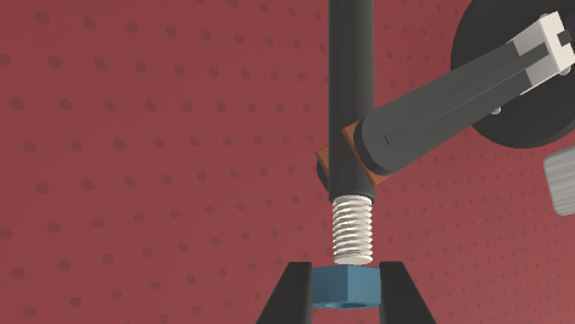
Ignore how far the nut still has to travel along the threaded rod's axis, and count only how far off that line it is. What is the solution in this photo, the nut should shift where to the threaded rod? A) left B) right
B

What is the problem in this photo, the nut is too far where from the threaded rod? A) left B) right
A
